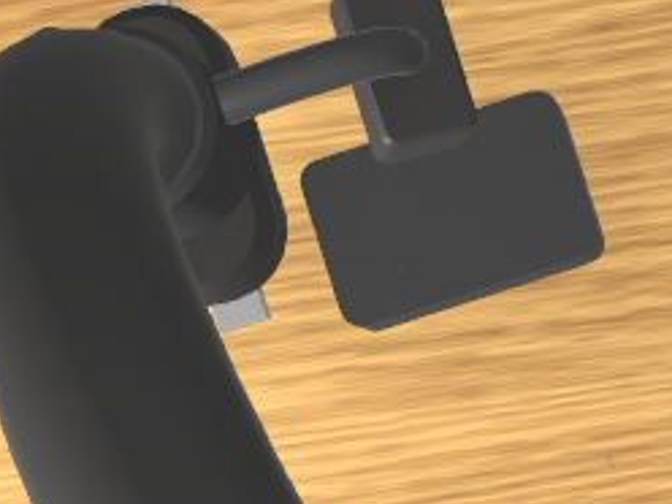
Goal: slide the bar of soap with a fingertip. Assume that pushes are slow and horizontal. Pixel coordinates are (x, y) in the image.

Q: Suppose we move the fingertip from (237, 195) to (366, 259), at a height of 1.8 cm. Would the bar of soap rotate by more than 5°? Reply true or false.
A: true
